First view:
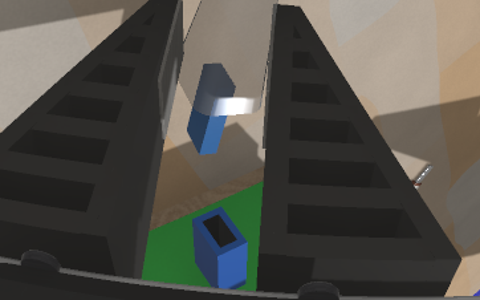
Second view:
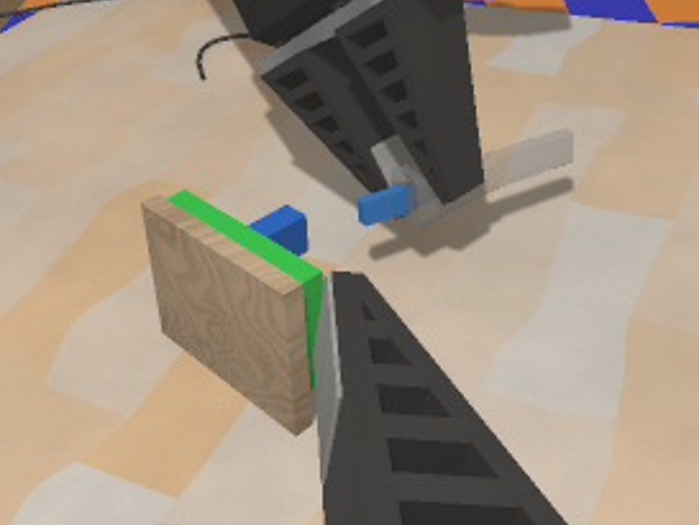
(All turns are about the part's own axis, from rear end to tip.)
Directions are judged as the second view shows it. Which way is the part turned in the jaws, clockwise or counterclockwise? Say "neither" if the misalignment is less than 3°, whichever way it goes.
clockwise
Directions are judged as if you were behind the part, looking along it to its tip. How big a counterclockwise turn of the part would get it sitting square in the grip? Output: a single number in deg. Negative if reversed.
-28
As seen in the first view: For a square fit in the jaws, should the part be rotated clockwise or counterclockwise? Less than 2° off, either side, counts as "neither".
clockwise
